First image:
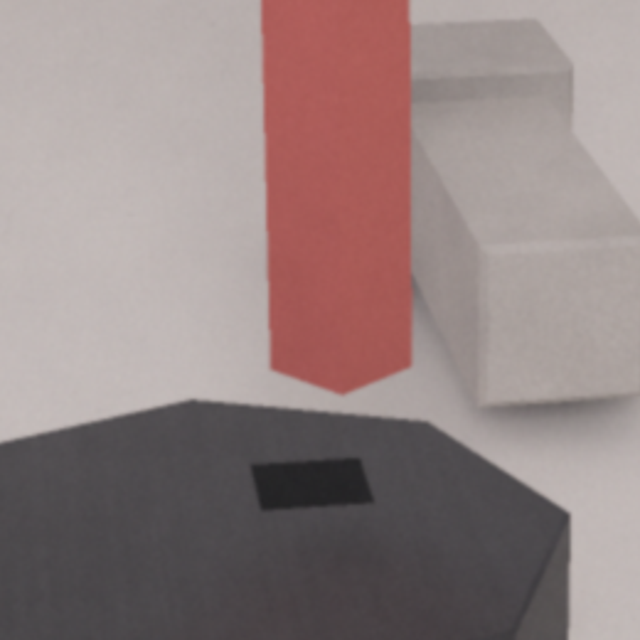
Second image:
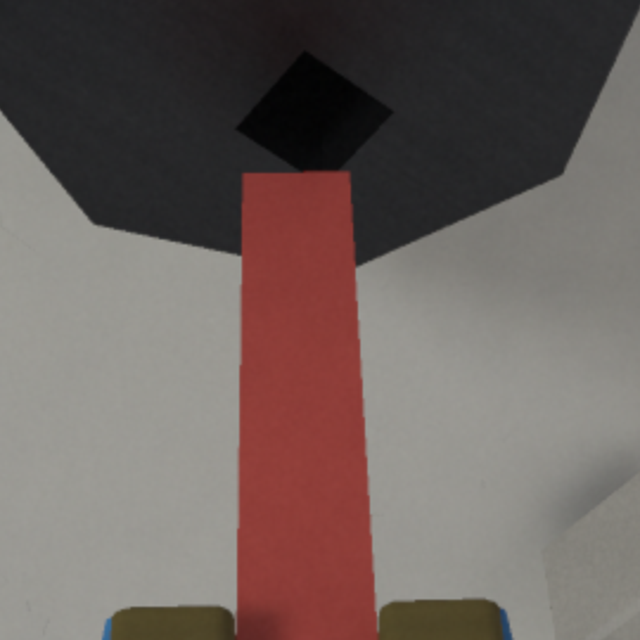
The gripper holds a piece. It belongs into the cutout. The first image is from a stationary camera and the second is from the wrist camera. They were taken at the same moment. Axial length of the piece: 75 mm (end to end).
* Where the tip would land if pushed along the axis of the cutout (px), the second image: [295, 142]
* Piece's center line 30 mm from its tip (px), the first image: [337, 96]
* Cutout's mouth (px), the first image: [311, 483]
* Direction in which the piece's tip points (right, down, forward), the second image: [-0.03, -0.72, 0.69]
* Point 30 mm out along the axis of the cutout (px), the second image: [321, 300]
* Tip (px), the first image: [341, 368]
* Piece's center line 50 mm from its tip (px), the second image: [305, 587]
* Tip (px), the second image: [297, 215]
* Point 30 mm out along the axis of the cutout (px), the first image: [306, 220]
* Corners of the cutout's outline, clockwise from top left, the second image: [304, 49], [394, 111], [323, 186], [234, 129]
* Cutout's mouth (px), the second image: [314, 120]
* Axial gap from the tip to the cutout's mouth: 13.1 mm
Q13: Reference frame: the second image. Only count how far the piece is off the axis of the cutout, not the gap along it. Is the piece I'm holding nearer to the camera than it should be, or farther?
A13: It's farther than it should be.
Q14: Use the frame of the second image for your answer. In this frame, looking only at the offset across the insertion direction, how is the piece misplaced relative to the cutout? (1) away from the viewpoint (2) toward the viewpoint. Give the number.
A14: 1
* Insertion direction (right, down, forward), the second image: [-0.03, -0.72, 0.69]
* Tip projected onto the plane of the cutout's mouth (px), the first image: [342, 481]
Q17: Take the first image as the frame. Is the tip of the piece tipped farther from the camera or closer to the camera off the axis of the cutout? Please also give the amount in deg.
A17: 0°
